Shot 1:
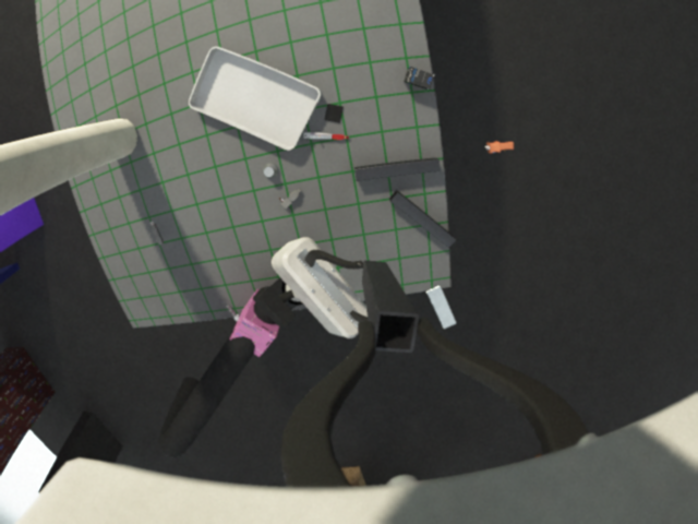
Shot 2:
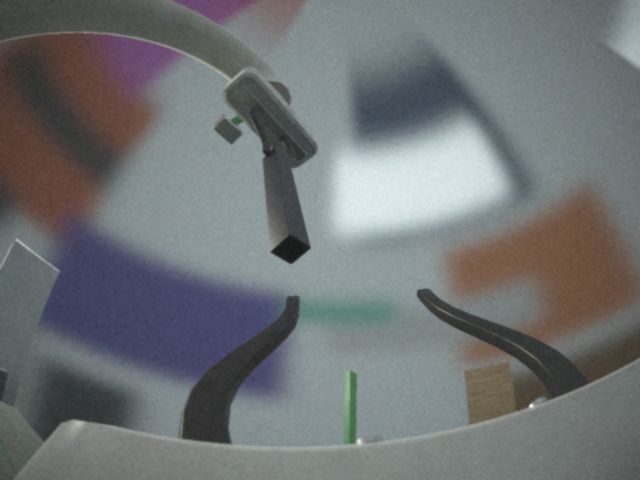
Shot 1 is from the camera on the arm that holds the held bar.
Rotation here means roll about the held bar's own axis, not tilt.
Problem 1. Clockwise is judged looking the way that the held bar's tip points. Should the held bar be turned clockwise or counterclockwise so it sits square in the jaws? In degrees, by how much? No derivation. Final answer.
7 degrees counterclockwise
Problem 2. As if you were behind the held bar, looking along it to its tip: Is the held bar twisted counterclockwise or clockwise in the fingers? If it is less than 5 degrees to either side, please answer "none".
Clockwise
